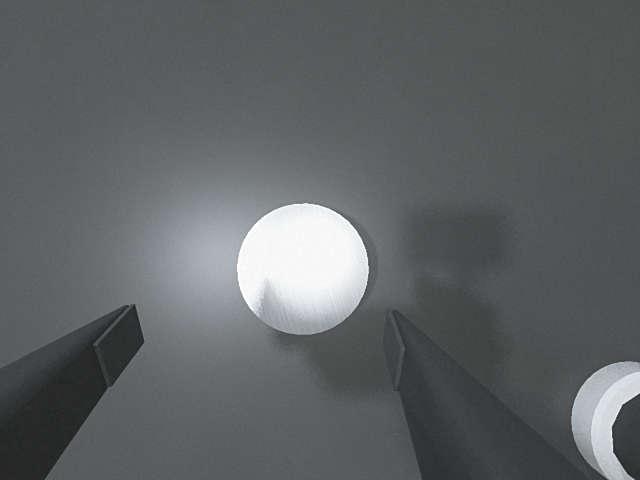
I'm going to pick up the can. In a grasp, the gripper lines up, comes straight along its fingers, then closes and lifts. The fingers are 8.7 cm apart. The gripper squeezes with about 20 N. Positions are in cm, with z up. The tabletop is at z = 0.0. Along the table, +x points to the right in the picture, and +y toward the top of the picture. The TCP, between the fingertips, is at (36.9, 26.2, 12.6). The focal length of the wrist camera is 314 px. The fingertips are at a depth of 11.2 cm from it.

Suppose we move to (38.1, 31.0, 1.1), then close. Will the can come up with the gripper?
Yes.

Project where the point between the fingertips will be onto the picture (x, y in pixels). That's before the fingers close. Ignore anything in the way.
(306, 220)

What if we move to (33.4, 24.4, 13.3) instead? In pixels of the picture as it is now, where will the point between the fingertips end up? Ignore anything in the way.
(154, 385)

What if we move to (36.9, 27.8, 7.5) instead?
(279, 269)

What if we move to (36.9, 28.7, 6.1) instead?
(282, 253)
